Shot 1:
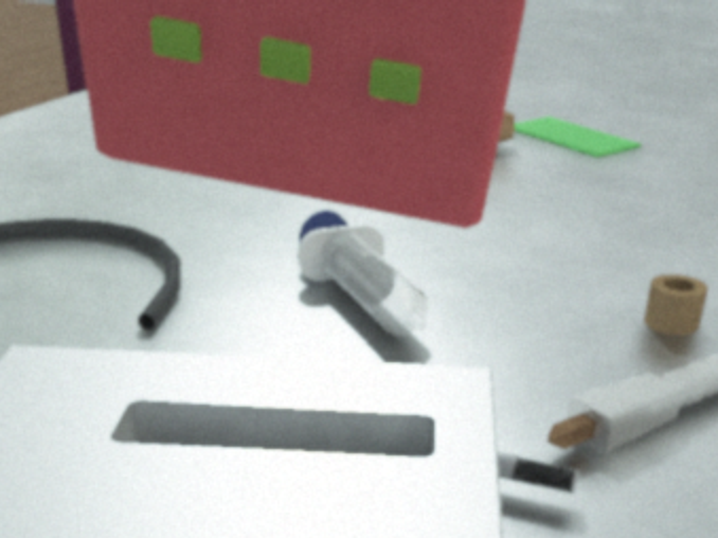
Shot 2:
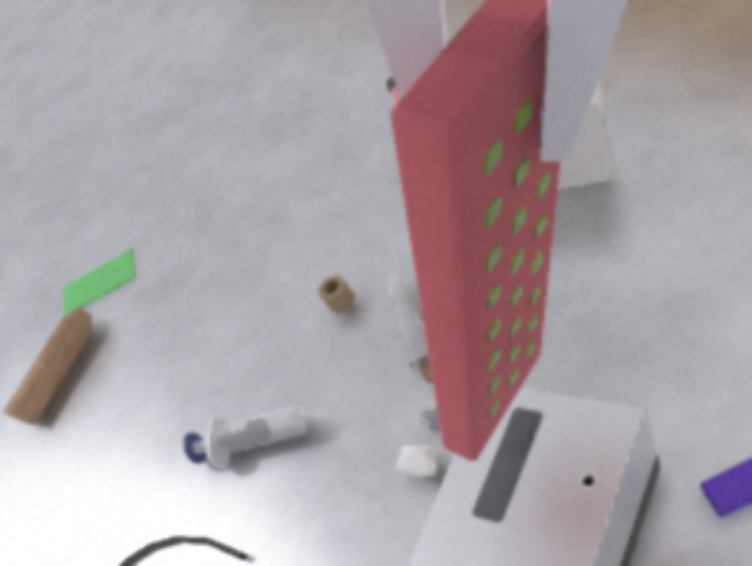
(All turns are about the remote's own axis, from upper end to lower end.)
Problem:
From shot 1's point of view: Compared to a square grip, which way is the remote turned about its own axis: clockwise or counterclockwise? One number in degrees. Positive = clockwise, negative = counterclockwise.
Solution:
28

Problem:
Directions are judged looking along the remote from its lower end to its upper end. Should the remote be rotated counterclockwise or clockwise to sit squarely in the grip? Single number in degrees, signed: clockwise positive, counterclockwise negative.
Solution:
28

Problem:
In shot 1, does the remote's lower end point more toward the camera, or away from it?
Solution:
Away
